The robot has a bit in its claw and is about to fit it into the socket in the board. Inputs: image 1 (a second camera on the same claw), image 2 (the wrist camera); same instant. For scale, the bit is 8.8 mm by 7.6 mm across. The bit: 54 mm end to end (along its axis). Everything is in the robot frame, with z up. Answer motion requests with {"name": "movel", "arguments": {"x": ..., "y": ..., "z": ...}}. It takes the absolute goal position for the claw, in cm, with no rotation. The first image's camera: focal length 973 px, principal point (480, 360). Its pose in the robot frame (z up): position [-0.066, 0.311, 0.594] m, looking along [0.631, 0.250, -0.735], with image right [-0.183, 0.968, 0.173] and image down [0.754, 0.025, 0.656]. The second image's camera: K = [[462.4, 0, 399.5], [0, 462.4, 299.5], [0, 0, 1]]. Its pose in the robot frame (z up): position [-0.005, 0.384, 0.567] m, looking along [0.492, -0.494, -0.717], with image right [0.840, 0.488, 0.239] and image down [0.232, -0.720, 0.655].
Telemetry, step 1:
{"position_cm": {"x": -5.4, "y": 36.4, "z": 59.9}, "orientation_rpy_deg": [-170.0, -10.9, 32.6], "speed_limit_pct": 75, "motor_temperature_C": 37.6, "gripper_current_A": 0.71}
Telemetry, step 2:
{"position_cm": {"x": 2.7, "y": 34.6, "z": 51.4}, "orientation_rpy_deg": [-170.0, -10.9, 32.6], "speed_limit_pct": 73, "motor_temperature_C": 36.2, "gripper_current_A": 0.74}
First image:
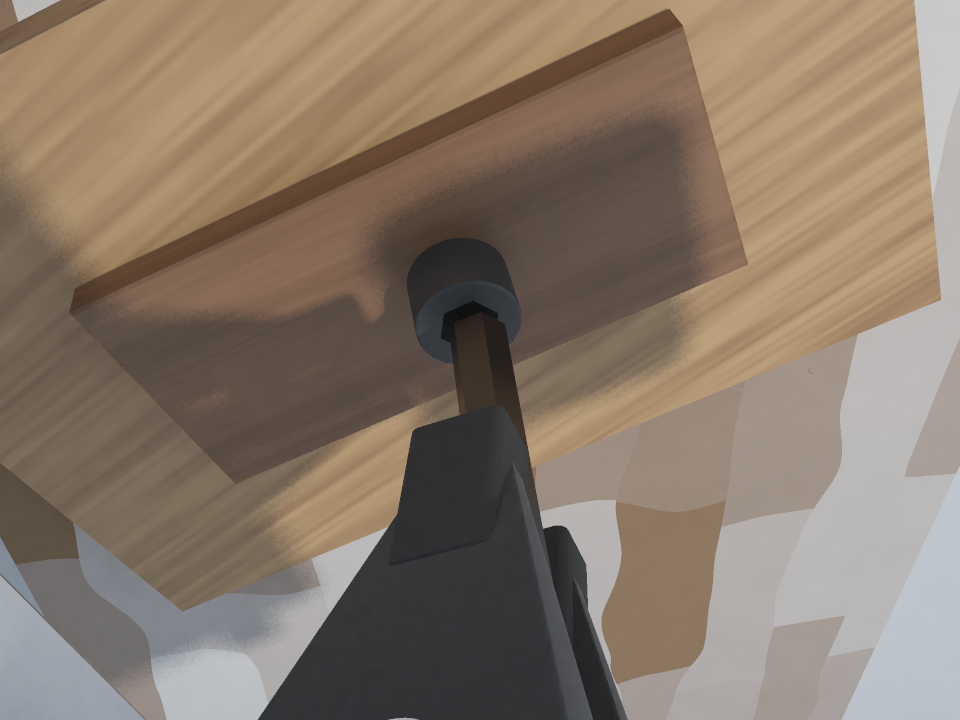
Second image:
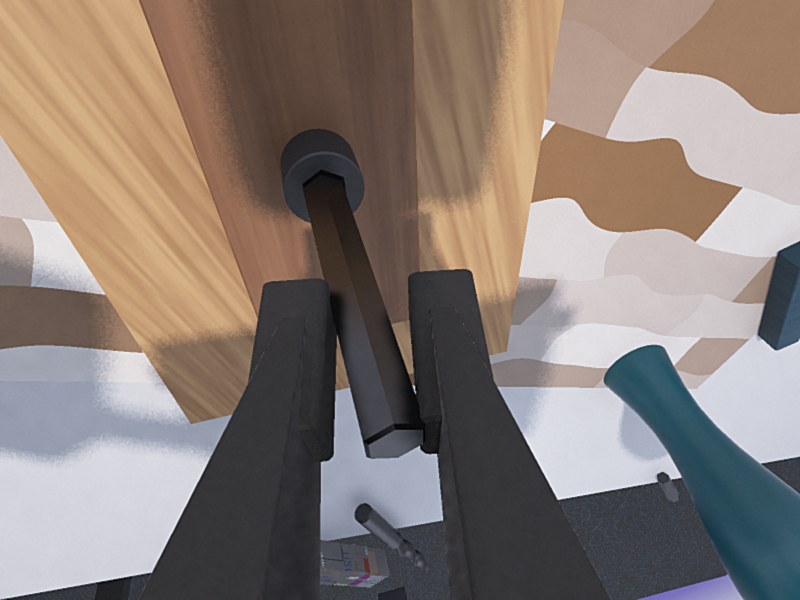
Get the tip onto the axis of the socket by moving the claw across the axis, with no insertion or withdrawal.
{"name": "movel", "arguments": {"x": 2.8, "y": 34.5, "z": 51.4}}
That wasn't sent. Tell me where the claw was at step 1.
{"x": -5.4, "y": 36.4, "z": 59.9}
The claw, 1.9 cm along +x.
{"name": "movel", "arguments": {"x": 4.6, "y": 34.6, "z": 51.4}}
